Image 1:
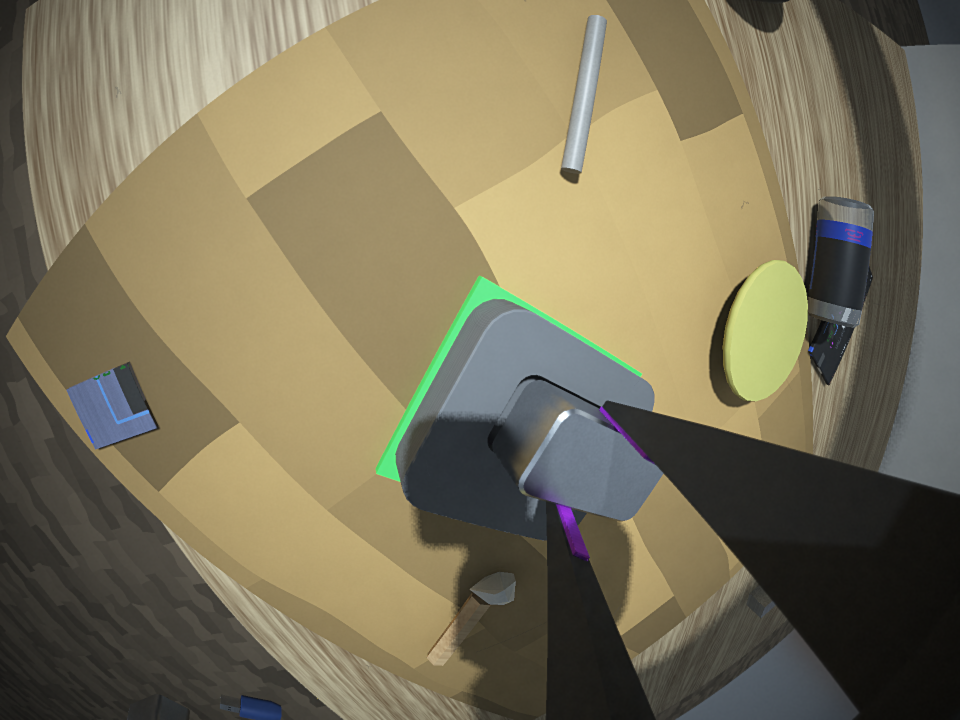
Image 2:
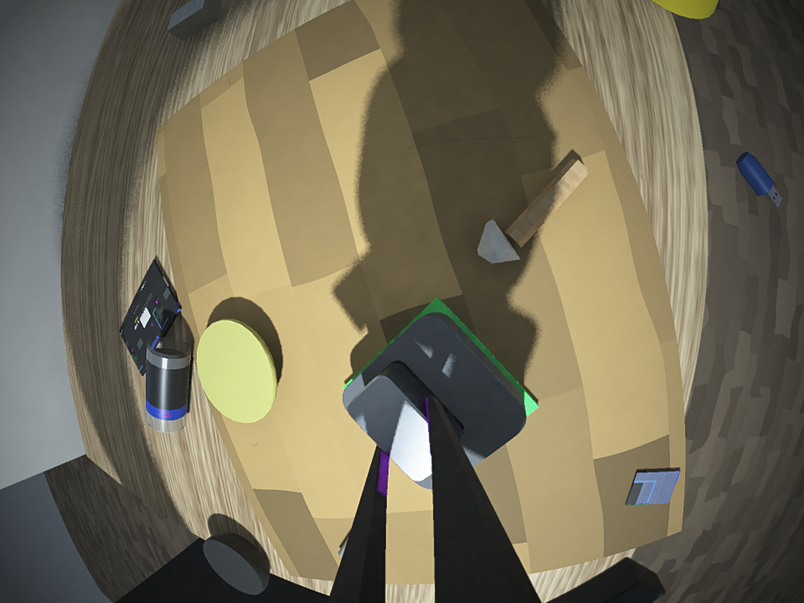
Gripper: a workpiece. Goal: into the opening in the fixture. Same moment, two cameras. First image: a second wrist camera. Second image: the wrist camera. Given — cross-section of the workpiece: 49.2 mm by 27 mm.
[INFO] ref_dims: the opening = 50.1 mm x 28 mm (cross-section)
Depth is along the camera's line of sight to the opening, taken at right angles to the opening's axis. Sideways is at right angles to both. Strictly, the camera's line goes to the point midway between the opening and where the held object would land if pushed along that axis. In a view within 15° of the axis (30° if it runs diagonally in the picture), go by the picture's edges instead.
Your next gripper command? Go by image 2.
It's lined up and straight, so push it straight in.
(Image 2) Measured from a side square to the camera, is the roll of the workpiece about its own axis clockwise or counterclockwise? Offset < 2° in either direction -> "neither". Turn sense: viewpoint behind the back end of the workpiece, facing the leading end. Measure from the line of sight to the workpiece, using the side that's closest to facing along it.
Clockwise
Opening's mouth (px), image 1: (564, 435)
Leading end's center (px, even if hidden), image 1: (567, 438)
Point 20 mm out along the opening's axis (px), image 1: (595, 465)
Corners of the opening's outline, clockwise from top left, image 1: (527, 369), (633, 423), (592, 486), (480, 447)
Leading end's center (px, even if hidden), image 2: (412, 412)
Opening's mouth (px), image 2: (413, 410)
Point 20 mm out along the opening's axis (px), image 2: (402, 427)
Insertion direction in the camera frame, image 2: [0.27, -0.08, 0.96]
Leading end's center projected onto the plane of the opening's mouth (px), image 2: (413, 410)
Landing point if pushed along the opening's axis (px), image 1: (564, 435)
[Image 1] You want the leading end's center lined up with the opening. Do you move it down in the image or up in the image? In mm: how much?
0.0 mm
